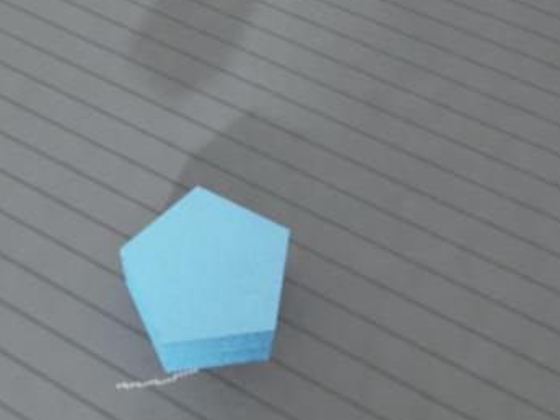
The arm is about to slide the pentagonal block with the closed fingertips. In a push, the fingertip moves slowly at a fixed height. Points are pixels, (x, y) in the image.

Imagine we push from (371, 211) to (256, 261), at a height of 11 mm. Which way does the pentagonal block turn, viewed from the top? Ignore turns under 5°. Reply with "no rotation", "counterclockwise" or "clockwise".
no rotation
